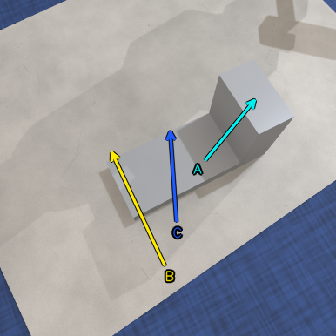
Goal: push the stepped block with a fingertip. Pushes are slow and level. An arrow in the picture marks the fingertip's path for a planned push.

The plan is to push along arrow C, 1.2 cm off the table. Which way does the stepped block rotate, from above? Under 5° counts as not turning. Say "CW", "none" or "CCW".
CW

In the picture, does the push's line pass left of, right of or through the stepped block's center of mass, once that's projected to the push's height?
Left of it

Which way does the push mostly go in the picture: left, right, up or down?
up
